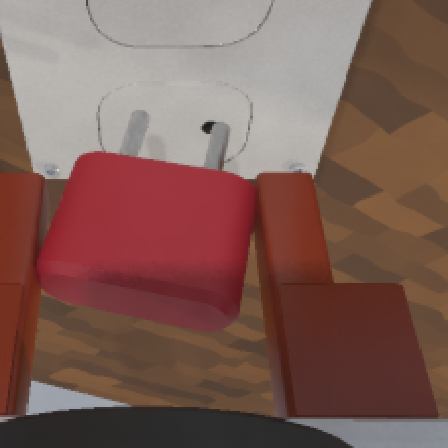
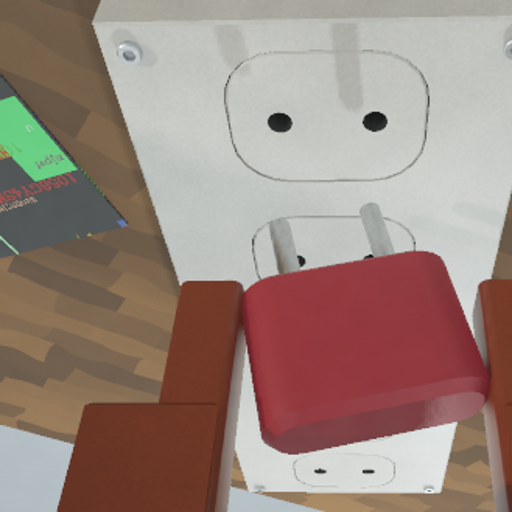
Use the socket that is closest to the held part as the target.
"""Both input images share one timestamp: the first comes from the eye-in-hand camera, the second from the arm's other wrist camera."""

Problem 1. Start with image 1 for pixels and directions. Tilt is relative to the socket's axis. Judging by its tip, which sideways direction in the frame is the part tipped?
Right
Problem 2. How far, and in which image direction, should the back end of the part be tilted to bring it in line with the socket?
13° to the right
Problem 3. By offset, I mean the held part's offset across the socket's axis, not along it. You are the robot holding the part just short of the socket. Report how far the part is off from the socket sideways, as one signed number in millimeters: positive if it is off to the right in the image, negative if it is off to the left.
+1.9 mm
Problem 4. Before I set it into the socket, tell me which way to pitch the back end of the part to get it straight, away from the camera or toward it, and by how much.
Away from the camera by 2°
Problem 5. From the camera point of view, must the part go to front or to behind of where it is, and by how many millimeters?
To behind, 14.6 mm
